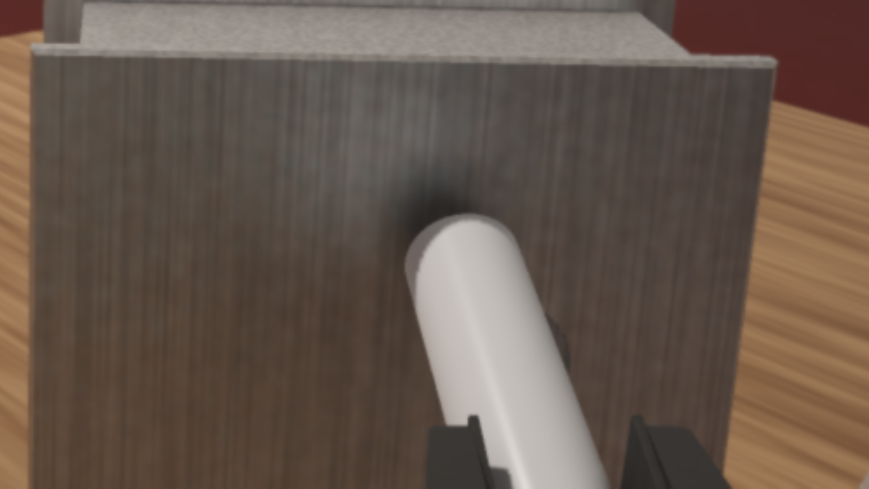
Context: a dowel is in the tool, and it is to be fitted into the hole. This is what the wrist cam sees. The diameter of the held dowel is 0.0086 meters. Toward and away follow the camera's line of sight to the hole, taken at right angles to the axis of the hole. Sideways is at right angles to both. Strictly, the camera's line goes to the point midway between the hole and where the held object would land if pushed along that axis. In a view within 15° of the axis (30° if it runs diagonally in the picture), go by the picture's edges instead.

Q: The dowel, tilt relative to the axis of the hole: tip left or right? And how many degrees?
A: 6 degrees right
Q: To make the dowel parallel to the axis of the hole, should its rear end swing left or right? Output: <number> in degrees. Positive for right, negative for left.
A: 6
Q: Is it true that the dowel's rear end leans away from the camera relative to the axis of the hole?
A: yes
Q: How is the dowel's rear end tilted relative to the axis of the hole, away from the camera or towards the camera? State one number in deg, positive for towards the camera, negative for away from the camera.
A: -11
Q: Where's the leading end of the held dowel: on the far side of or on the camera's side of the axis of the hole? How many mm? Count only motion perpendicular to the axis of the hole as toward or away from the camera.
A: 11.6 mm to the camera's side
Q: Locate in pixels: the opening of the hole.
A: [501, 366]
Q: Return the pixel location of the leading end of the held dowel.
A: [459, 254]
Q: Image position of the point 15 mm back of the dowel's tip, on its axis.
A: [502, 386]
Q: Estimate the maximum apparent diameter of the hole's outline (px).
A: 140
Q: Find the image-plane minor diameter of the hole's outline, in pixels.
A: 125
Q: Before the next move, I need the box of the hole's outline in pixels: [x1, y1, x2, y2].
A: [432, 301, 570, 428]
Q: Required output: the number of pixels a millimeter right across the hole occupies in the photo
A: 12.7
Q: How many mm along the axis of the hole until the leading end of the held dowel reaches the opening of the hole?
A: 2.8 mm
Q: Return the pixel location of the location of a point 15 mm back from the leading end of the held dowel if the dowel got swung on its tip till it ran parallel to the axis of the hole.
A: [505, 344]
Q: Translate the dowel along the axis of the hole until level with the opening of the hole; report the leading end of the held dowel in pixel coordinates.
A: [452, 239]
